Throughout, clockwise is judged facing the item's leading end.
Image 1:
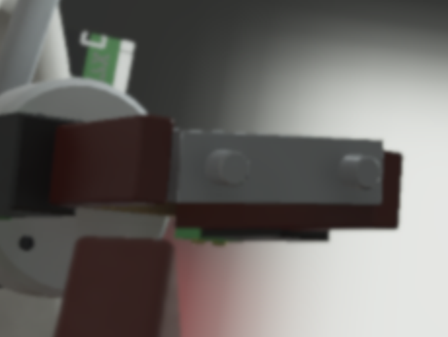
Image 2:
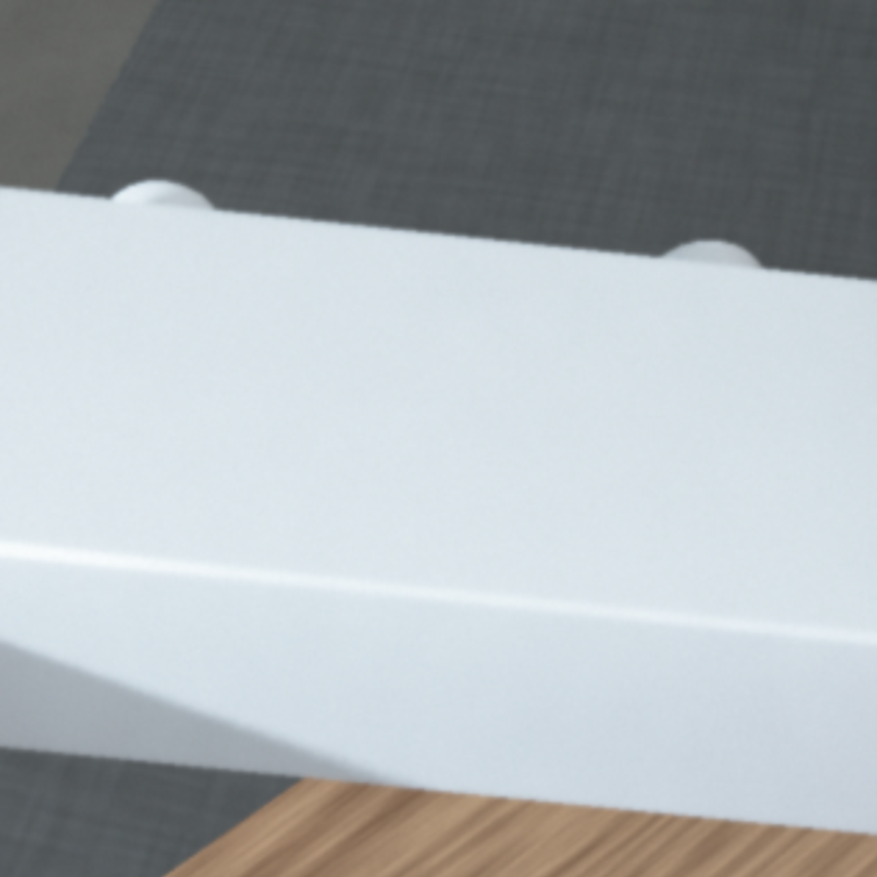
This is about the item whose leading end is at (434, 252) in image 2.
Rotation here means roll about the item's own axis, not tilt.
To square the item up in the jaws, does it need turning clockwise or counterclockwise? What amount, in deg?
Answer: Clockwise, 5 deg
